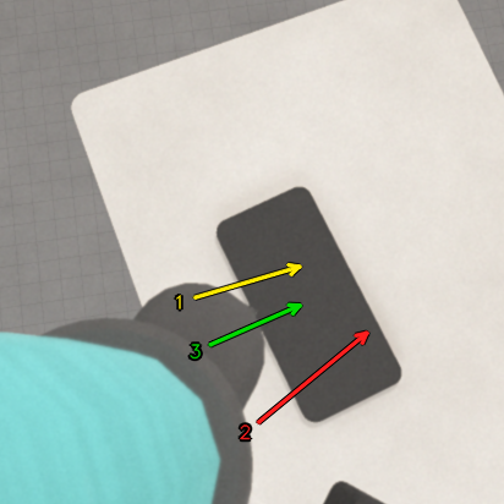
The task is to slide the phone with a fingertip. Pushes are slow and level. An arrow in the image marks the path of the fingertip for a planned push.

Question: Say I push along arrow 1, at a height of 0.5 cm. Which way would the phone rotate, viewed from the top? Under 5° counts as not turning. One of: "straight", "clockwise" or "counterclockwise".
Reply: clockwise
